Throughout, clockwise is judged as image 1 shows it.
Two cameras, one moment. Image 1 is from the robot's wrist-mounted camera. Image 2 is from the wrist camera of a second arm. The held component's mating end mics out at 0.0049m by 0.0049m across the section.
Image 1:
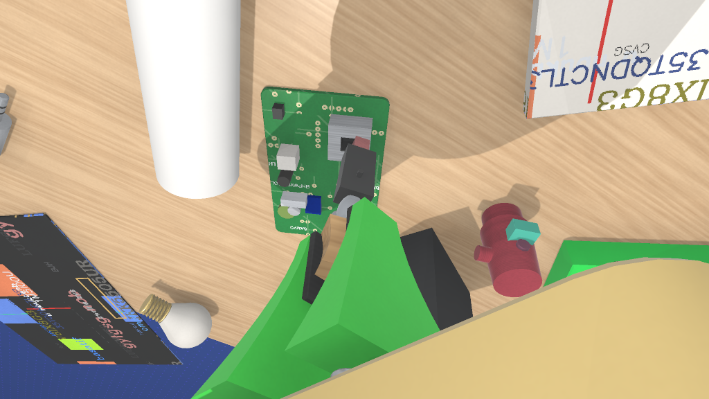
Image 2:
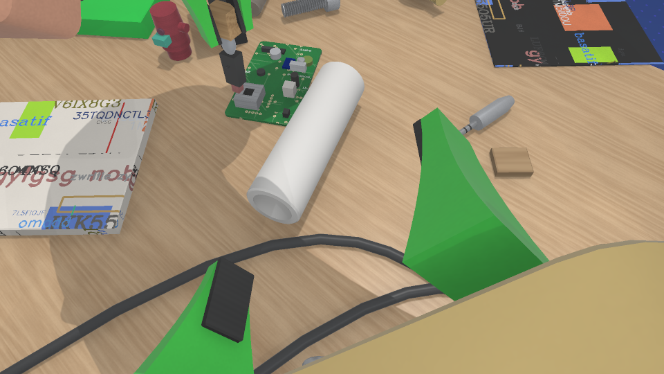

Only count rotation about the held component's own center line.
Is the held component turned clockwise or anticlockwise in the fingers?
anticlockwise

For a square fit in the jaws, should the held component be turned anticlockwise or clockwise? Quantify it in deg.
27.3° clockwise
